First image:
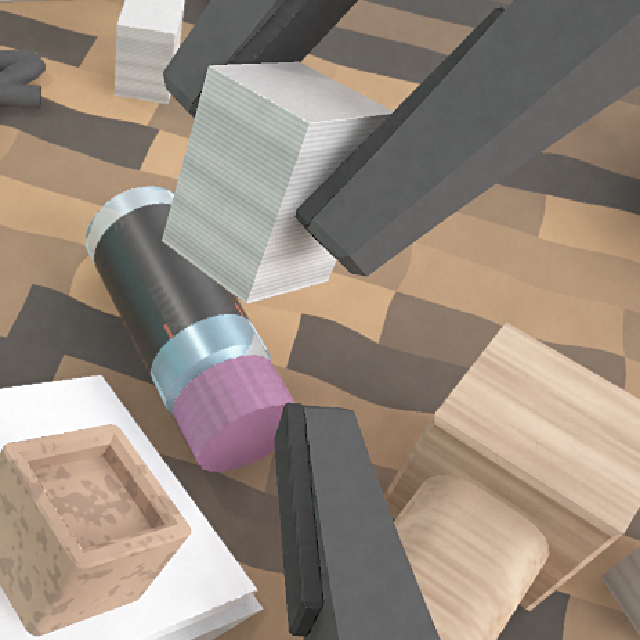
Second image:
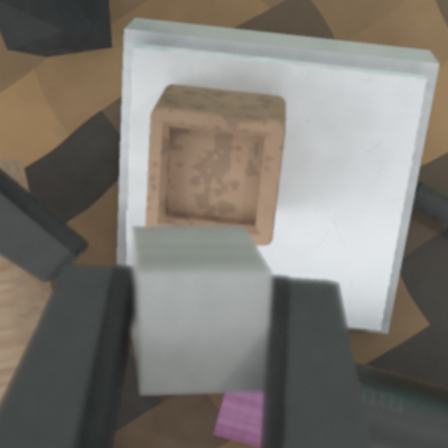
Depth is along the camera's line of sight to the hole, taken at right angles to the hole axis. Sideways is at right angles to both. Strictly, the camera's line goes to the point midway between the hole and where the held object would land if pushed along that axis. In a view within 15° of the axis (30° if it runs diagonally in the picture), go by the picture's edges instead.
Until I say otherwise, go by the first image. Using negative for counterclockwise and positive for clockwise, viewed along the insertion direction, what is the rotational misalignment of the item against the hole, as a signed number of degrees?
-2.6°
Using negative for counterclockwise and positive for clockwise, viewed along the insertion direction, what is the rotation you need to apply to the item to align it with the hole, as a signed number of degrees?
+2.6°
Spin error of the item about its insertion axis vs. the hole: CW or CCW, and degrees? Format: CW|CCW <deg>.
CCW 2.6
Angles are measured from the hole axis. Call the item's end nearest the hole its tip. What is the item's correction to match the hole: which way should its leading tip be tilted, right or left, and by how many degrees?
Left, 13.1 degrees
